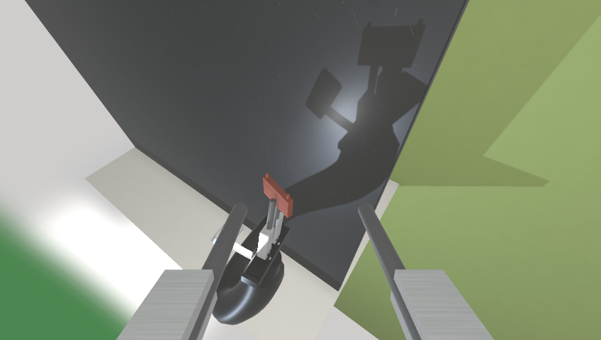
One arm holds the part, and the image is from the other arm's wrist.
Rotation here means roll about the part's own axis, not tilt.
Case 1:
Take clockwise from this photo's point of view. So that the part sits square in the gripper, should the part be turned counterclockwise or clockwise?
Counterclockwise

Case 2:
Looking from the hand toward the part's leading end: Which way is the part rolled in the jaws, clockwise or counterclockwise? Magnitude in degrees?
Counterclockwise, 27 deg
